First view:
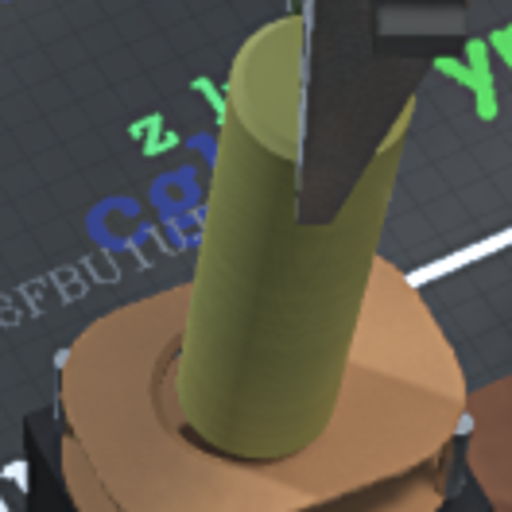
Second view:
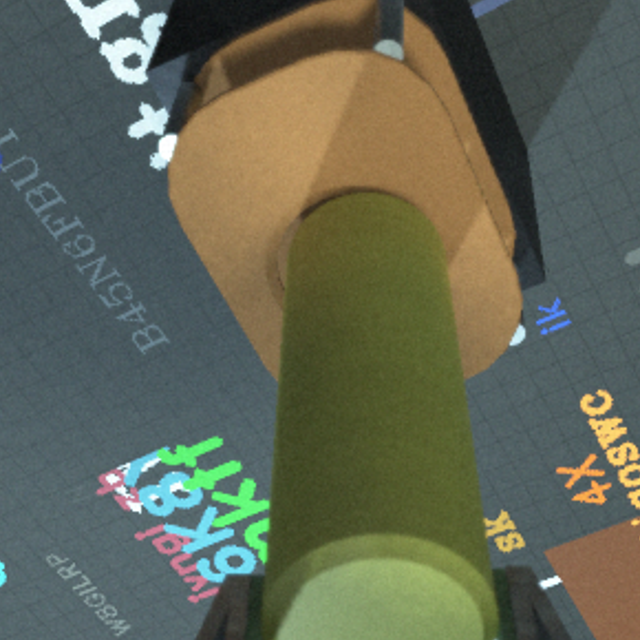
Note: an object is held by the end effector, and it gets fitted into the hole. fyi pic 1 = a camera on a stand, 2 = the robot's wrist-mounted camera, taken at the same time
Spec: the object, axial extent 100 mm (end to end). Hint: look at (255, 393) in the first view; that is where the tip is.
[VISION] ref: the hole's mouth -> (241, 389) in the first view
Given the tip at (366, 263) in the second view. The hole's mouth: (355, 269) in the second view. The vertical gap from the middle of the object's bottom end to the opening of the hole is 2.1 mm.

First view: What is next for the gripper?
Swing the object's back end 4° left and 2° away from the camera, pivoting on its tip. Move the object 3 mm left and 2 mm away from the camera. Then slide it straight in.
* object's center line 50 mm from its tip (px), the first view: (287, 248)
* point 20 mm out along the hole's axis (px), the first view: (246, 330)
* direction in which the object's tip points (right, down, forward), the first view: [0.01, 0.50, 0.86]
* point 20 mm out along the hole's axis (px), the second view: (351, 328)
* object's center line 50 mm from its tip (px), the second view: (372, 414)
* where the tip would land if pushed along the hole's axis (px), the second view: (366, 257)
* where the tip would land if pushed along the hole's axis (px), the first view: (255, 399)
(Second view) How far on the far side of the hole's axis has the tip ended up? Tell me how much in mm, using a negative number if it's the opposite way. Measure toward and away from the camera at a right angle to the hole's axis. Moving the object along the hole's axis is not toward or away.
-3
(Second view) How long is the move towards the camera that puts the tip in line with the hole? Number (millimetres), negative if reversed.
-3
